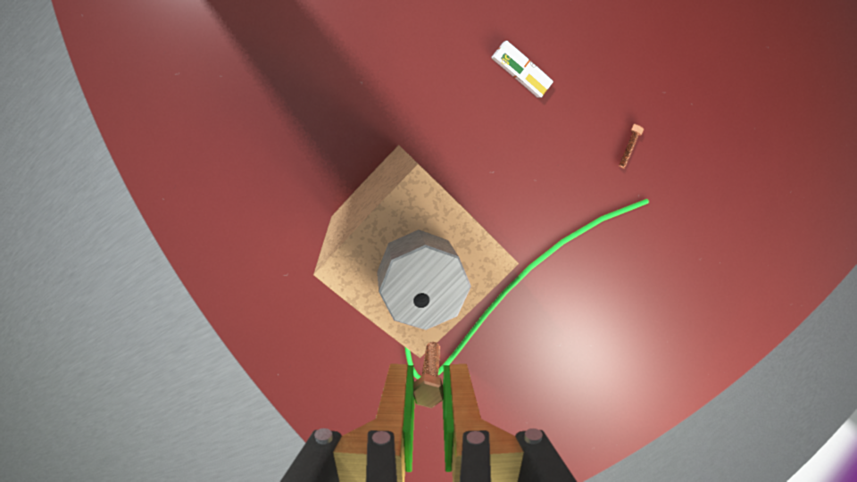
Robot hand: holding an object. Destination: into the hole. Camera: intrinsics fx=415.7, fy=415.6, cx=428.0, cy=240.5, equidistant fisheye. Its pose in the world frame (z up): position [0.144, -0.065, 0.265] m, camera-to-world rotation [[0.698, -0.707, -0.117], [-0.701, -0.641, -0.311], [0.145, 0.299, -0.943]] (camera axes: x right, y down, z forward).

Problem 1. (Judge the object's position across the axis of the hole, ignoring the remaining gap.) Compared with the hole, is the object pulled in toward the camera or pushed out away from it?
Pushed out
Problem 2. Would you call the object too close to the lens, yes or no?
No
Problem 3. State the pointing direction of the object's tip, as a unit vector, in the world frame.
[0.03, -0.24, -0.97]
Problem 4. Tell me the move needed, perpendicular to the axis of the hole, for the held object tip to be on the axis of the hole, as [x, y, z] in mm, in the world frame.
[7.0, 9.5, 0.0]
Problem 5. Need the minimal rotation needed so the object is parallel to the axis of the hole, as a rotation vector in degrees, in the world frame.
[14, 2, 0]
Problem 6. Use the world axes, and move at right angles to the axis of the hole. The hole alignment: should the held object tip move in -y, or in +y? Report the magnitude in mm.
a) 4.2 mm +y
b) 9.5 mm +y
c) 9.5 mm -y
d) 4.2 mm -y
b
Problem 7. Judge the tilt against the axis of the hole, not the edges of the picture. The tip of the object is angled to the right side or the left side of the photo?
It is angled to the right side.
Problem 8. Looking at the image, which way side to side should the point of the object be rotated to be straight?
Left
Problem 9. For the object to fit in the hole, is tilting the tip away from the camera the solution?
No
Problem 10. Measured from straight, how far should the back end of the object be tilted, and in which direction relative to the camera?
11°, away from the camera
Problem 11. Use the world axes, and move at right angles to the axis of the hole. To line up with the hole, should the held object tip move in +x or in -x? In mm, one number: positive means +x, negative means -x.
7.0
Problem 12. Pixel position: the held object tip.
(433, 347)
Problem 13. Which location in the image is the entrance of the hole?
(421, 300)
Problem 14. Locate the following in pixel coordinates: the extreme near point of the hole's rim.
(419, 293)
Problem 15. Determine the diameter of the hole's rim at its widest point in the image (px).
17
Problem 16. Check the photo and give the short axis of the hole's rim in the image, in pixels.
15
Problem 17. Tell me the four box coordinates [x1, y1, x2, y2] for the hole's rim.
[413, 292, 429, 308]
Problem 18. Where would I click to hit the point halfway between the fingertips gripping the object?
(428, 385)
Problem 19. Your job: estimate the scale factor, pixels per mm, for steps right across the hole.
2.3
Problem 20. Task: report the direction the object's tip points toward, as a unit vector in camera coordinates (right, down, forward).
[0.05, -0.16, 0.99]
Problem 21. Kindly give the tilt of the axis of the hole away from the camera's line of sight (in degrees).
27
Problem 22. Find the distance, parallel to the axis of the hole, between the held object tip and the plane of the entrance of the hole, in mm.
21.1 mm
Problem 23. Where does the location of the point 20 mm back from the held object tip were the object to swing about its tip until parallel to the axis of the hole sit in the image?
(441, 376)
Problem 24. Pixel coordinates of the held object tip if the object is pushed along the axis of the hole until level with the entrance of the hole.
(425, 323)
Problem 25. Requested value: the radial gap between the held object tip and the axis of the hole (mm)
11.8
